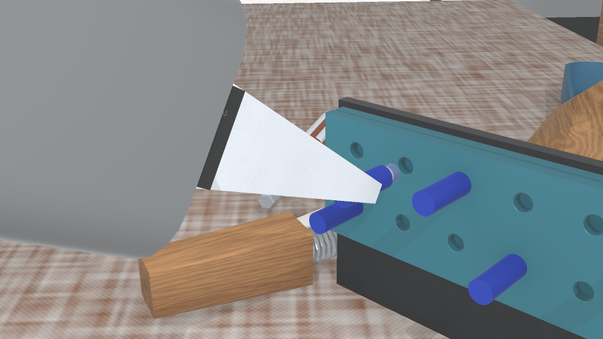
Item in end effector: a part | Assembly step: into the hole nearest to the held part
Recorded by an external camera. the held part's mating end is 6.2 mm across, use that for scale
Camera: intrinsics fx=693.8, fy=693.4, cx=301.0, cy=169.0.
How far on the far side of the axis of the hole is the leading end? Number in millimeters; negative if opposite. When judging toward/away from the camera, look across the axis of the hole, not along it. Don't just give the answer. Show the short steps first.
Leading end at (393, 171), hole at (405, 166)
Gap along the axis ≈ 7.0 mm
Pushed straight in, it lands at (405, 166)
Its miss has a component of 0.0 px to the near side
Scale that way ≈ 2.17 px/mm
Offset = 0.0 / 2.17 = 0.0 mm
Answer: 0.0
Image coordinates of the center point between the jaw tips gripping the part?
(358, 186)
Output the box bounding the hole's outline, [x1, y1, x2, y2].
[397, 157, 412, 174]
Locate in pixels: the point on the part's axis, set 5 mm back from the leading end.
(384, 176)
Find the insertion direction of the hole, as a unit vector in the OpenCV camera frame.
[0.69, -0.28, 0.66]
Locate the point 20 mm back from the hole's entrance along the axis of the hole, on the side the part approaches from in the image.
(369, 182)
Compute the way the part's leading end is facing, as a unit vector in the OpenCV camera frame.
[0.69, -0.28, 0.66]
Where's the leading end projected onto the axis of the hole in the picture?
(393, 171)
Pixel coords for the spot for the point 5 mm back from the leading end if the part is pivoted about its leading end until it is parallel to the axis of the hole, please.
(384, 176)
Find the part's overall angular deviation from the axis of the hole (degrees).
0 degrees
